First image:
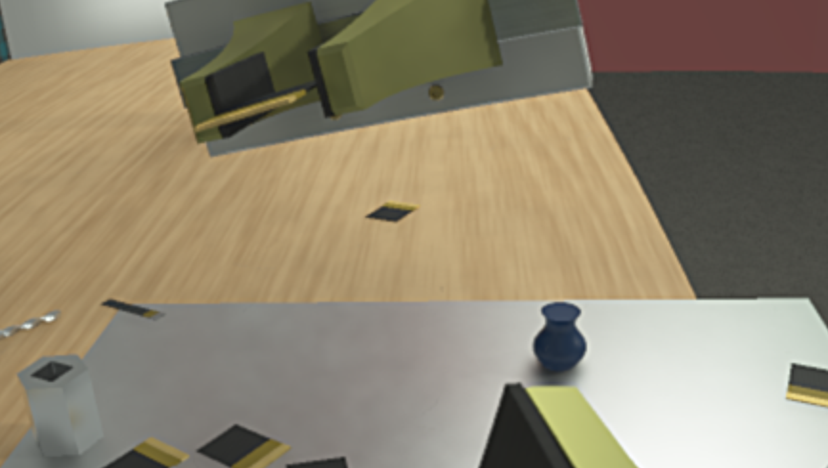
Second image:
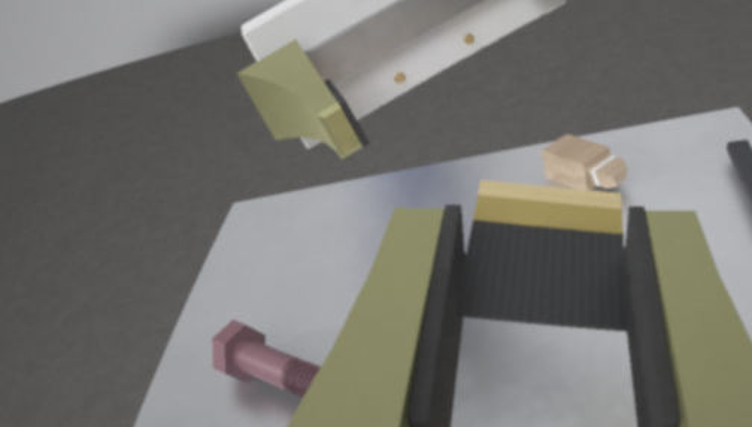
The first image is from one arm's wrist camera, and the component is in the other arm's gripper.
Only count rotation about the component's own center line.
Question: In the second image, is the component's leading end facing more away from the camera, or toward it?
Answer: away

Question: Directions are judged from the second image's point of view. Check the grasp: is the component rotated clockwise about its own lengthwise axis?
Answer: yes

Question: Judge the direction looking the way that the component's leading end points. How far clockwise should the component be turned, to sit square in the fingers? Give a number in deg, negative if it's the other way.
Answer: -5
